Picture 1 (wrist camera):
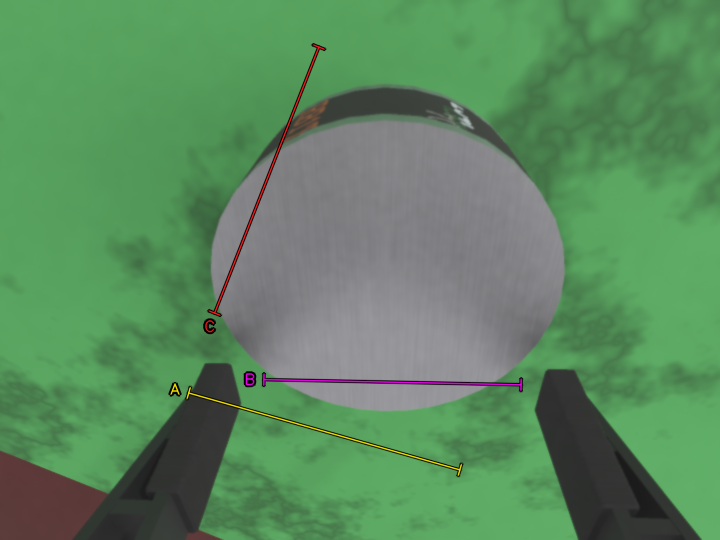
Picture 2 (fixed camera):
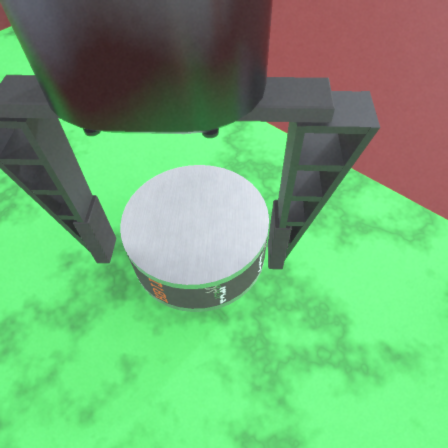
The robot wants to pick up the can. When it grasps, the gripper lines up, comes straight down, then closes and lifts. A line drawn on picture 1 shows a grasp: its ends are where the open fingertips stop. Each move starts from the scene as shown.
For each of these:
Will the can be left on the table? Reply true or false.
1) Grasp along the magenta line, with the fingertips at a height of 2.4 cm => true
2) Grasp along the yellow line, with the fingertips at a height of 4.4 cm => true
